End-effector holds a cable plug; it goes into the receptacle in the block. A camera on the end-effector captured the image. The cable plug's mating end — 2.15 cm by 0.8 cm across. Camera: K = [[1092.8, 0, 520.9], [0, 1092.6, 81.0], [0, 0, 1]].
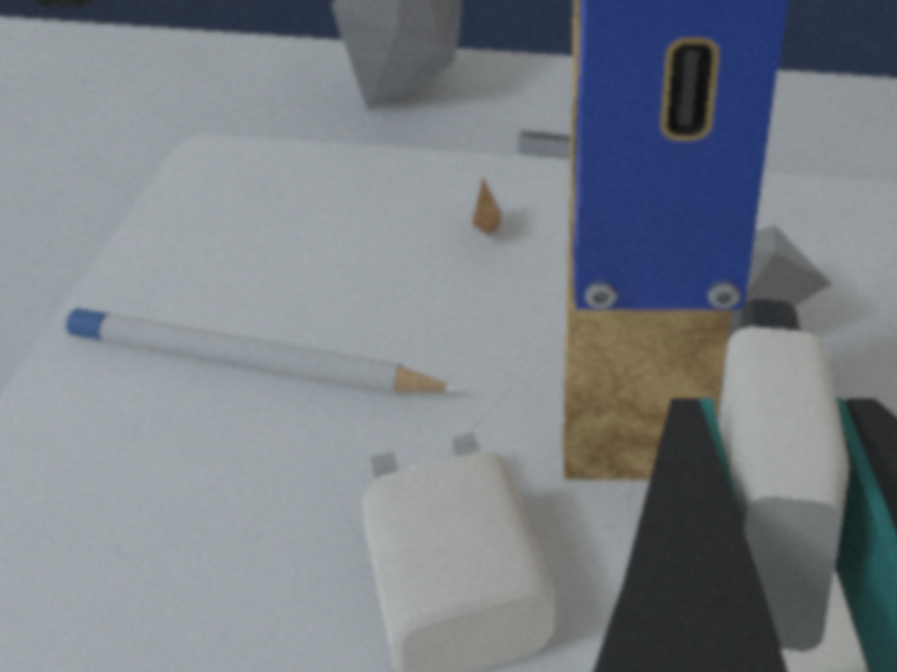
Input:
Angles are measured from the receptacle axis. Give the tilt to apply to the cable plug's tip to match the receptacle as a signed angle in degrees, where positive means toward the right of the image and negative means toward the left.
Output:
-5°
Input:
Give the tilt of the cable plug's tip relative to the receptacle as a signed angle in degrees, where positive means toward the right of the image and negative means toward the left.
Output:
+5°
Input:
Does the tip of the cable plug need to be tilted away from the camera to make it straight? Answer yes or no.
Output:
no
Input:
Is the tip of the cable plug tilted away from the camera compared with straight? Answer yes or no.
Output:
yes
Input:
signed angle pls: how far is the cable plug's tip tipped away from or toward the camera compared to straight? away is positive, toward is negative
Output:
+11°
